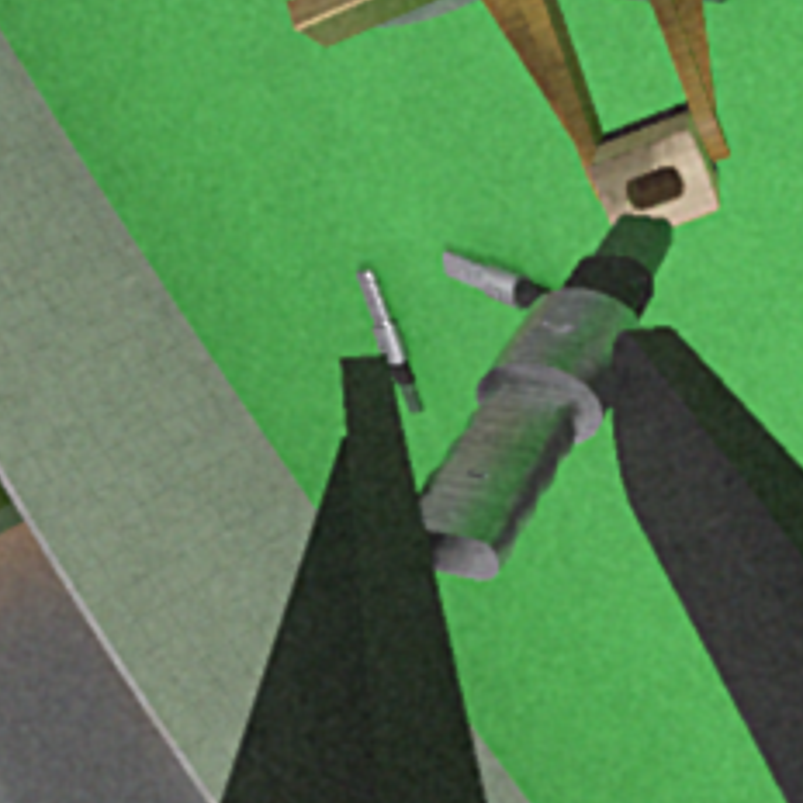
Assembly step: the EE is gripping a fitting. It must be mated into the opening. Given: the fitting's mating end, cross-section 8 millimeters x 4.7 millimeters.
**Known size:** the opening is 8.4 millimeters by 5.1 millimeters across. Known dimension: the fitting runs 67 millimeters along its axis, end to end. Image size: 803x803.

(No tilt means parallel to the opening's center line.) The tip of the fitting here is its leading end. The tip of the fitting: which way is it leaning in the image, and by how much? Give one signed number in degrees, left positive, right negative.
-13°
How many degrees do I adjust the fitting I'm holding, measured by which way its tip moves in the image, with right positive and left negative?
-13°
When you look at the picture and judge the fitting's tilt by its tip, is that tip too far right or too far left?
The tip is too far right.
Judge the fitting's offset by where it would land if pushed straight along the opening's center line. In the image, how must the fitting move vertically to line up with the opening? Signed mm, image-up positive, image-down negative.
+1.4 mm
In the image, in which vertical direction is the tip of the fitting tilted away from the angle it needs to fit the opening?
Up
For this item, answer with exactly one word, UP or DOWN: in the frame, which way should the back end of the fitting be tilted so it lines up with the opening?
UP
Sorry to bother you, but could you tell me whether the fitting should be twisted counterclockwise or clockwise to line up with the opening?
Counterclockwise
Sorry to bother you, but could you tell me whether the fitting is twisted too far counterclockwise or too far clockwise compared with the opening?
Clockwise
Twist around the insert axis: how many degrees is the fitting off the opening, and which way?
22°, clockwise
